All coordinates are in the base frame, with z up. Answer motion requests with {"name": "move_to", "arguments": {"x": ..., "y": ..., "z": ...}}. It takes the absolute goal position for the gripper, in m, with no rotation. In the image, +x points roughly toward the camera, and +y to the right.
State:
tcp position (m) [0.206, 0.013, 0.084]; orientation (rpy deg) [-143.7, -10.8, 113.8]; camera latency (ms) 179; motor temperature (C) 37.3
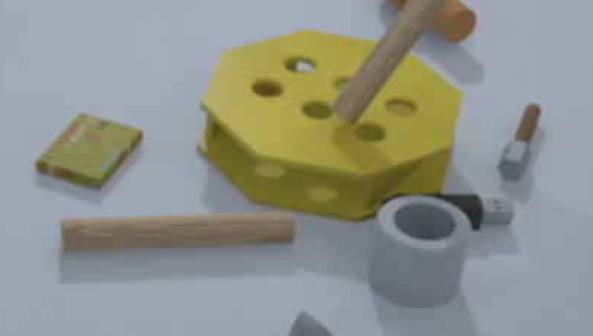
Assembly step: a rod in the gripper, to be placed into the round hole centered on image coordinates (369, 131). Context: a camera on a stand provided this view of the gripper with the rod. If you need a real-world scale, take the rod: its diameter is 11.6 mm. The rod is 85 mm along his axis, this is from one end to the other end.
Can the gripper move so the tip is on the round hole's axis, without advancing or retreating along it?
{"name": "move_to", "arguments": {"x": 0.210, "y": 0.024, "z": 0.084}}
